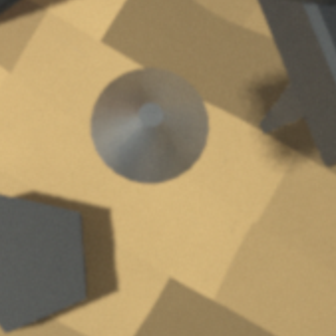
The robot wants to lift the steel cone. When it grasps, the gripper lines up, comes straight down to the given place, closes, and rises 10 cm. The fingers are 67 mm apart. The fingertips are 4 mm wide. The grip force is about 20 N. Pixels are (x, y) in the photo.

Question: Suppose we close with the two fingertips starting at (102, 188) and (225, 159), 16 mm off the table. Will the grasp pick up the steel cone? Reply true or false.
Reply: false
